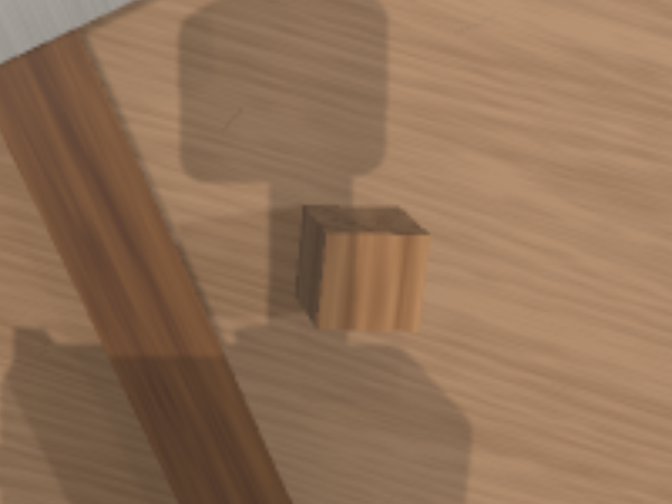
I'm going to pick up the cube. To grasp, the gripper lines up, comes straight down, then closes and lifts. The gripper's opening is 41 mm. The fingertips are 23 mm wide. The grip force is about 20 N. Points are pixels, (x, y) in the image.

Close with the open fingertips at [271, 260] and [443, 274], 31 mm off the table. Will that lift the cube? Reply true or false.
false
